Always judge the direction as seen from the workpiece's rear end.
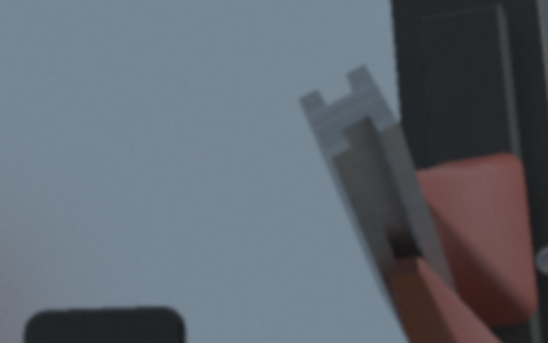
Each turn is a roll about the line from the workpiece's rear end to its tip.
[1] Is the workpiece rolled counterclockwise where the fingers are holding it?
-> no
